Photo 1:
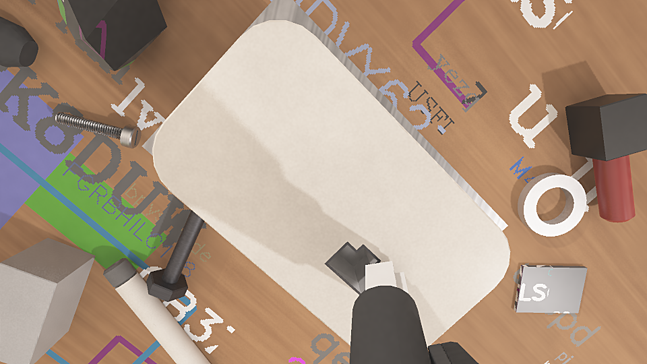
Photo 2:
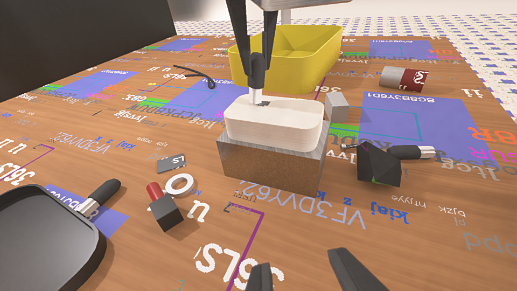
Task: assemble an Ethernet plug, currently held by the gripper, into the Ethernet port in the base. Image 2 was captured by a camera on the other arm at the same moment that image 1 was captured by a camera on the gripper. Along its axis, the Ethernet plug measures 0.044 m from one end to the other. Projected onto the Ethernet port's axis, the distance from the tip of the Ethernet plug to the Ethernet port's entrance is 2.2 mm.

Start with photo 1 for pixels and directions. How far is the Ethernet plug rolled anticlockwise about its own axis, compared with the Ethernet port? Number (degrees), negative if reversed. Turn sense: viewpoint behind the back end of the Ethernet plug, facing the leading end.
-32.7

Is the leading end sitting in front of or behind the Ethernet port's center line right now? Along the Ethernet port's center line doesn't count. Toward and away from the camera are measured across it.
behind

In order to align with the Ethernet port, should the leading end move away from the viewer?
no

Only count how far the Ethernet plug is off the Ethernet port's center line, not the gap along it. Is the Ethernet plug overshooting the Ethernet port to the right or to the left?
right

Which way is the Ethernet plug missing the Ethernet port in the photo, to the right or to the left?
It's missing it to the right.

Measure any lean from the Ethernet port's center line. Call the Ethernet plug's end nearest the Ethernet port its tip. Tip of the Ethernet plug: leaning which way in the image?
Right

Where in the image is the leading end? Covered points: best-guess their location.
x=383, y=284

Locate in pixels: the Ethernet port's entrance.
x=354, y=269

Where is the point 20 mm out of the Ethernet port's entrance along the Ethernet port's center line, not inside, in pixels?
x=367, y=316

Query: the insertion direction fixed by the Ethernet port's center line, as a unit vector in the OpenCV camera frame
[-0.04, -0.20, 0.98]

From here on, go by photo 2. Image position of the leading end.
x=255, y=101

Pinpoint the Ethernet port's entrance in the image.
x=262, y=103

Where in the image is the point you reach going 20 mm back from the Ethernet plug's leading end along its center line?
x=255, y=80

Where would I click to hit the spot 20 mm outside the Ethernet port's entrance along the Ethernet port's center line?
x=261, y=83

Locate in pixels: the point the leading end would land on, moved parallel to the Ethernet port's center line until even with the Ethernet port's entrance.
x=255, y=103

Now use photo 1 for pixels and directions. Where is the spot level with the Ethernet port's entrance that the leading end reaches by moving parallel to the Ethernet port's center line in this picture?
x=381, y=279
